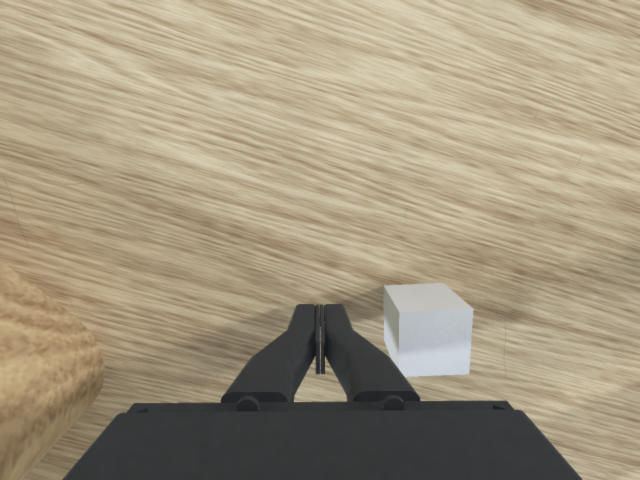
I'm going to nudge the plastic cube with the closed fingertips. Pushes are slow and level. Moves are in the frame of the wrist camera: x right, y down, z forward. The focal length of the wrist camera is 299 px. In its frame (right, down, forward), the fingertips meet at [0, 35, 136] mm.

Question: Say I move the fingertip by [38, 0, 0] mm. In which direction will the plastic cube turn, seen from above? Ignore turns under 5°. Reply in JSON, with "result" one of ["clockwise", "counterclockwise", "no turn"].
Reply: {"result": "no turn"}

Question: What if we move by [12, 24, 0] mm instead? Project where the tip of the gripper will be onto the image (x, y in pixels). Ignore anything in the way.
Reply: [345, 371]
